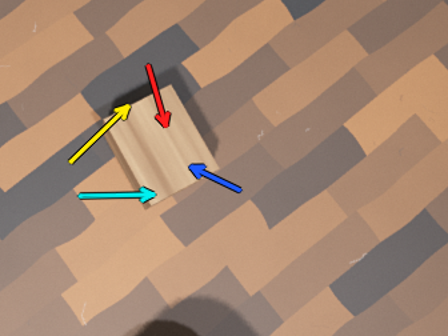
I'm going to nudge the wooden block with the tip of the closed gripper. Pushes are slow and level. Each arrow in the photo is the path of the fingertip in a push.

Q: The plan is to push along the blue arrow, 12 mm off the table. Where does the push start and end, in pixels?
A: From [239, 190] to [191, 167]

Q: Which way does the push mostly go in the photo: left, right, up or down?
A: left

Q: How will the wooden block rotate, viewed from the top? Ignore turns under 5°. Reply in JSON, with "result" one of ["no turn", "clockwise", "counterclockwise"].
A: {"result": "no turn"}
